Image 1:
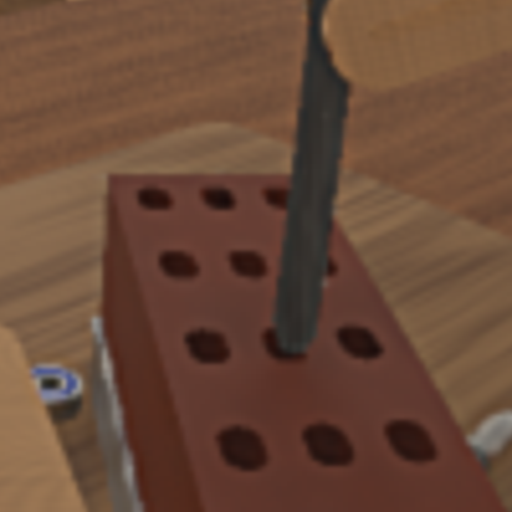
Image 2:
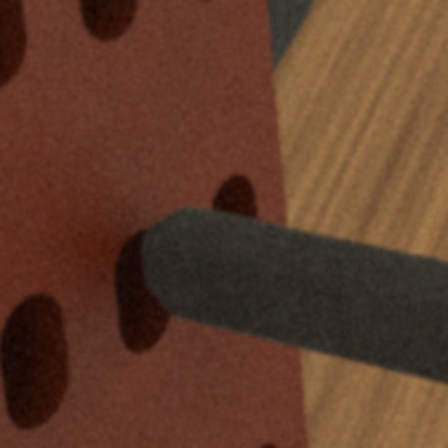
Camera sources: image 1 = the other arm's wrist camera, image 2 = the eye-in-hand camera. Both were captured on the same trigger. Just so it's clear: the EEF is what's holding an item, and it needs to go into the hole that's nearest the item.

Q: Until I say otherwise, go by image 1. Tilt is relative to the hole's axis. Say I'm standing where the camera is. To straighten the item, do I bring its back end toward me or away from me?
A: Toward
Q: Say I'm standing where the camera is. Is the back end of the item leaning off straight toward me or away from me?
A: Away
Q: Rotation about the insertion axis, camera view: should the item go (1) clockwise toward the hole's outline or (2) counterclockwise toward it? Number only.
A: 1
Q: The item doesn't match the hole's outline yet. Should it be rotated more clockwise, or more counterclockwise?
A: It should be rotated more clockwise.
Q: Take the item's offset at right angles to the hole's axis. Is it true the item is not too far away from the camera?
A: Yes
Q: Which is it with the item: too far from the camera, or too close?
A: Too close to the camera, 5 mm.
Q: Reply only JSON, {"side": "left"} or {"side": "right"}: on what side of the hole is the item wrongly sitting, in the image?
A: {"side": "right"}
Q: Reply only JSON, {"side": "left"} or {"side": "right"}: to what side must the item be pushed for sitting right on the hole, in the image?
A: {"side": "left"}
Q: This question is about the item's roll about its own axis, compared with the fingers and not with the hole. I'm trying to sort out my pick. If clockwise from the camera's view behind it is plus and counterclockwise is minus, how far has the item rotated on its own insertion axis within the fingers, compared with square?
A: -4°
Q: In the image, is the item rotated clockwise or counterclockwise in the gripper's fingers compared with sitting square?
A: counterclockwise
